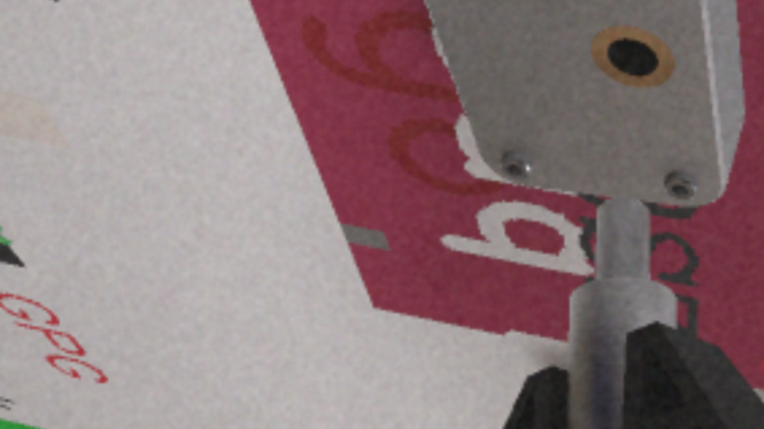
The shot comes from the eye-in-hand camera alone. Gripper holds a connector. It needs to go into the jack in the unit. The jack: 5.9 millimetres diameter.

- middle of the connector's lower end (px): (622, 205)
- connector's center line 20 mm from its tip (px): (622, 384)
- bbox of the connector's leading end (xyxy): [604, 196, 641, 214]
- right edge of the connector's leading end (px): (640, 207)
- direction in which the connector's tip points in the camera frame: [0.00, -0.88, 0.47]
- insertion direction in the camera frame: [0.26, -0.80, 0.54]
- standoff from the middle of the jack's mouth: 18.0 mm
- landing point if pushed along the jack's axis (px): (663, 80)
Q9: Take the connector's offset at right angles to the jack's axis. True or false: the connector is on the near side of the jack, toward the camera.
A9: False
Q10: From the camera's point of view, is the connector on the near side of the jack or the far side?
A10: The far side.
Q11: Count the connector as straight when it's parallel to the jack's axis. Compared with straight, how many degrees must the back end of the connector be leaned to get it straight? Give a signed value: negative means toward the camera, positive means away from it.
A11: -3°
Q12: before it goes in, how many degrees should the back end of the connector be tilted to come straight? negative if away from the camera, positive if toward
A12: +3°
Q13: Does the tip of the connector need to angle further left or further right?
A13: Further right
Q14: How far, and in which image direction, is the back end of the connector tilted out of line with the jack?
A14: 16° to the right
